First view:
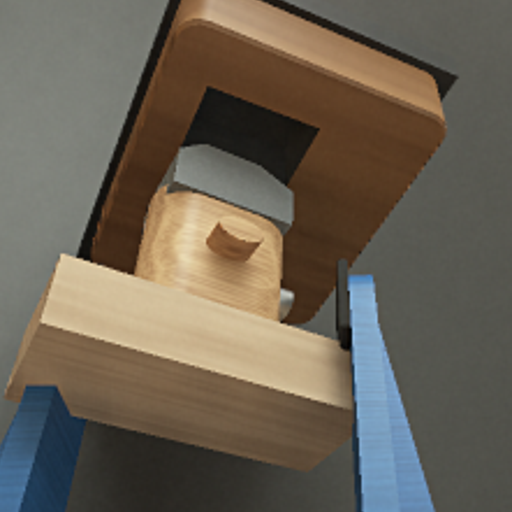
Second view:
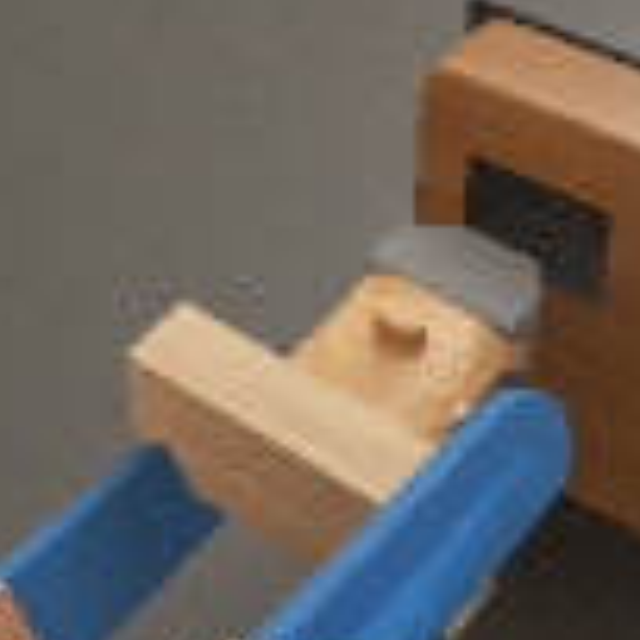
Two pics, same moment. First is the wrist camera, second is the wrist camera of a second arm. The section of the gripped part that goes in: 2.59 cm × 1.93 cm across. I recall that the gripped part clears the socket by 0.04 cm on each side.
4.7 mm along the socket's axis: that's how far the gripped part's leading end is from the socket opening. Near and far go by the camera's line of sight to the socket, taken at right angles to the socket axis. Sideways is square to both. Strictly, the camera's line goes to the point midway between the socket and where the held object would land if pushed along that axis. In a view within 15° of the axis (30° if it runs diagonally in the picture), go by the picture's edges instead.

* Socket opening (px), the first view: (248, 141)
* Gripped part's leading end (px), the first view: (223, 168)
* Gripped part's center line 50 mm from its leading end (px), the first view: (199, 359)
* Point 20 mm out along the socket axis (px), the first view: (243, 200)
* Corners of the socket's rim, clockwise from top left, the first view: (207, 85), (320, 128), (284, 190), (178, 153)
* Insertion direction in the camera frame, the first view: [-0.02, -0.69, 0.73]
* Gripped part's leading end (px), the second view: (498, 265)
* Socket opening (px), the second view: (533, 229)
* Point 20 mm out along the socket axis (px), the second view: (466, 295)
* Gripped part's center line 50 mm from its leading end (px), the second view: (321, 457)
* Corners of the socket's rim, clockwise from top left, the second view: (468, 151), (612, 213), (599, 307), (461, 244)
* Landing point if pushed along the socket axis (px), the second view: (513, 250)
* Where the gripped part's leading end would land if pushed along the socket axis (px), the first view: (225, 156)

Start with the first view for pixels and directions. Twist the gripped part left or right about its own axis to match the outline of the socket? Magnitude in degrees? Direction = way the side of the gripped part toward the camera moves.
Left, 3°

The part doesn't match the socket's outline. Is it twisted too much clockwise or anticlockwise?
clockwise

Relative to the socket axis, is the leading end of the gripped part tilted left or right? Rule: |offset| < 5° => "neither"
neither

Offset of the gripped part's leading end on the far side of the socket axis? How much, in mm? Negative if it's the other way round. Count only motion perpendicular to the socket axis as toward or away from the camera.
5.0

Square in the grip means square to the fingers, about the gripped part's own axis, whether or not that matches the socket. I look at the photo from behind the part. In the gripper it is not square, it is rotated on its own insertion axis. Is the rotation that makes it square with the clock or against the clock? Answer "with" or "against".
against

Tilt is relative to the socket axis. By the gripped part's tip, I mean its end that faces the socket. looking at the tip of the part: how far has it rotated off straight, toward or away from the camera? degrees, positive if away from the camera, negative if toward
-4°

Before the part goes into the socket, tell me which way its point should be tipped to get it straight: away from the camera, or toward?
Away

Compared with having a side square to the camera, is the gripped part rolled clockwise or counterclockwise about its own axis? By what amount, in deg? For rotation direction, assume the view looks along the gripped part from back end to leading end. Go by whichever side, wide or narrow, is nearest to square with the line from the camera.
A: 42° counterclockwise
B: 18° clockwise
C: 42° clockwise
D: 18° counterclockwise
B

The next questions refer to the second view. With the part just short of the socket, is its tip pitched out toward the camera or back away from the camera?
Out toward the camera

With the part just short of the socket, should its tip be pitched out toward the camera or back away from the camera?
Back away from the camera

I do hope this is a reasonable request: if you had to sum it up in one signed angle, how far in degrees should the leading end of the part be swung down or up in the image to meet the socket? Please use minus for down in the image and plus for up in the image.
-2°

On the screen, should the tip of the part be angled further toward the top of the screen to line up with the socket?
No
